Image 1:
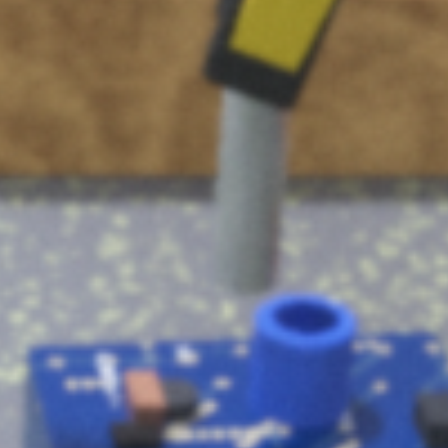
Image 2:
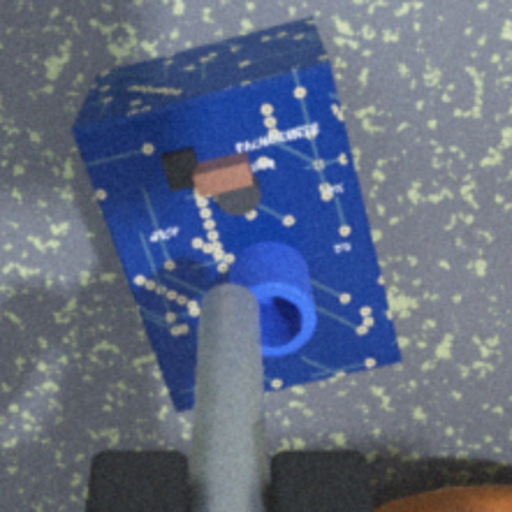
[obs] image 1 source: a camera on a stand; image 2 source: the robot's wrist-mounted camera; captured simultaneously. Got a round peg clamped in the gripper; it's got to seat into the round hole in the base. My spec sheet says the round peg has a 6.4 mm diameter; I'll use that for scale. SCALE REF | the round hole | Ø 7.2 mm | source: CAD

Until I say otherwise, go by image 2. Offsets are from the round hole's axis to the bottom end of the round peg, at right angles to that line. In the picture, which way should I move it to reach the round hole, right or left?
right
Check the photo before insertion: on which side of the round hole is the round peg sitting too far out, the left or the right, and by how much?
The left, 4.8 mm
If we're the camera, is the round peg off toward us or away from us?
toward us
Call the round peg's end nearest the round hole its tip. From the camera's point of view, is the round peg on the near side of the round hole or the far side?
The near side.
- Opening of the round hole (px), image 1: [306, 317]
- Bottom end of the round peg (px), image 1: [244, 279]
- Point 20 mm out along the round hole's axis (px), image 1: [322, 139]
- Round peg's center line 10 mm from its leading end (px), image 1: [251, 188]
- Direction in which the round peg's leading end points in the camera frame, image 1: [-0.11, 0.86, 0.49]
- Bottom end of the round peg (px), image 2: [229, 309]
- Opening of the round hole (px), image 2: [272, 322]
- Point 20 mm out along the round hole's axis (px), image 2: [283, 446]
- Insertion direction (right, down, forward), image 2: [0.00, -0.35, 0.94]
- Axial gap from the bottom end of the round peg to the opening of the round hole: 6.6 mm
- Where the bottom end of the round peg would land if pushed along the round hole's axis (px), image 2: [229, 276]
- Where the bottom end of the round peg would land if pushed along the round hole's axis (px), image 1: [240, 336]
